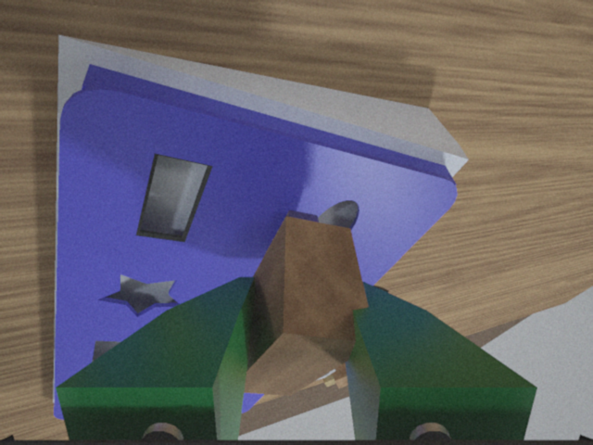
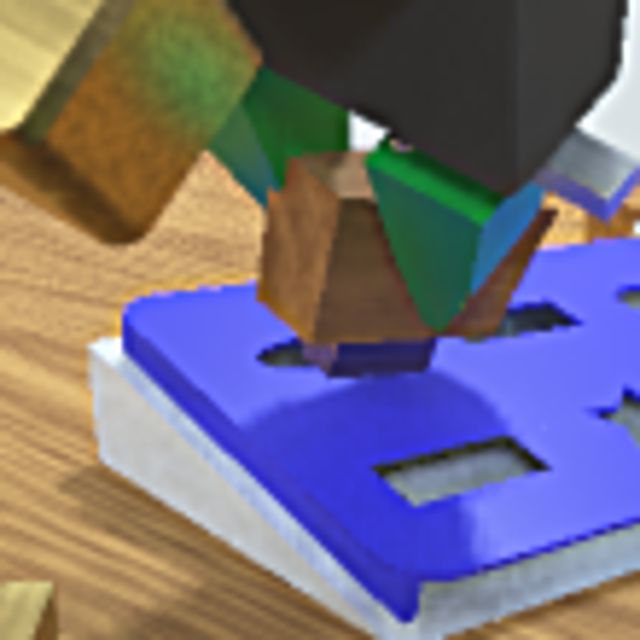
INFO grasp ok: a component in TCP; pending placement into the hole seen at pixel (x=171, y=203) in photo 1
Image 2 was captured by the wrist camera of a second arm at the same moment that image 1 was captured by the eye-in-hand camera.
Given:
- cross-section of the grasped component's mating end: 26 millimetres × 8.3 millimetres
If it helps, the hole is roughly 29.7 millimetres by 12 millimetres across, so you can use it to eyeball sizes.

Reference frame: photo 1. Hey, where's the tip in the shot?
(289, 235)
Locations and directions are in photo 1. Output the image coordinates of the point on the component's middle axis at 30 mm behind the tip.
(288, 334)
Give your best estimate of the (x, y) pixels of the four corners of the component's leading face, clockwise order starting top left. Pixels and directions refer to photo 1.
(289, 209), (316, 215), (289, 256), (265, 252)
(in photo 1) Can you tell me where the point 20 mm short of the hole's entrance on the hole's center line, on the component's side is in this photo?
(167, 264)
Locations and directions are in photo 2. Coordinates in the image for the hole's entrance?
(463, 467)
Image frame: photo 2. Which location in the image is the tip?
(366, 364)
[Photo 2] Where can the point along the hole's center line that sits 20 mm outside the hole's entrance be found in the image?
(479, 370)
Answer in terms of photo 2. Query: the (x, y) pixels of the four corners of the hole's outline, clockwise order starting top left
(376, 468), (507, 437), (546, 467), (414, 501)
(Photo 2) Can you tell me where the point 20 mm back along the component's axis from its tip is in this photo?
(396, 273)
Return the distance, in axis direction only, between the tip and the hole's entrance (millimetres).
3.9 mm
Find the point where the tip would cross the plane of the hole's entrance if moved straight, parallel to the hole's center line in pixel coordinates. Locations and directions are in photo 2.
(364, 382)
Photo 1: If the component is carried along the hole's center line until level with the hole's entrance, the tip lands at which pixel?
(287, 225)
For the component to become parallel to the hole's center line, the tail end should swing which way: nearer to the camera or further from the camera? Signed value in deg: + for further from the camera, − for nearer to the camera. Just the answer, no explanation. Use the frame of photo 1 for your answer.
-7
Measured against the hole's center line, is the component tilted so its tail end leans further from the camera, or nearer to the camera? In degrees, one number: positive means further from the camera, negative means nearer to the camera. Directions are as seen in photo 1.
7
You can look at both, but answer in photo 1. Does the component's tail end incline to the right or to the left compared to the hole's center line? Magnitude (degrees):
Left, 8°
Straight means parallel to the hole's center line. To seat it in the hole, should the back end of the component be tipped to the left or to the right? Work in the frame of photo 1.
right
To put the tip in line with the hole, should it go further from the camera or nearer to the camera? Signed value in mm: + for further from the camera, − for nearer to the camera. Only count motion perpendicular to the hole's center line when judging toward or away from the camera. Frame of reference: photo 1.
-12.3
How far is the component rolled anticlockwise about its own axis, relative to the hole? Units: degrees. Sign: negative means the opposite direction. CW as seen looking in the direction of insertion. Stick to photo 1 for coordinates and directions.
6
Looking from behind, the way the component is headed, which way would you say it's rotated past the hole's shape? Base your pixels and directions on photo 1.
Counterclockwise.
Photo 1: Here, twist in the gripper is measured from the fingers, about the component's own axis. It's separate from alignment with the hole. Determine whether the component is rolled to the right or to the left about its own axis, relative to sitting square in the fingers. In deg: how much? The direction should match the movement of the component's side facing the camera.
Right, 19°
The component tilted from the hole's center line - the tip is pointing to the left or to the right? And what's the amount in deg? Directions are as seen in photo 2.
Left, 10°
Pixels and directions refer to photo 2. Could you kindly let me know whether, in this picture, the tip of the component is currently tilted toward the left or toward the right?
The tip is tilted toward the left.
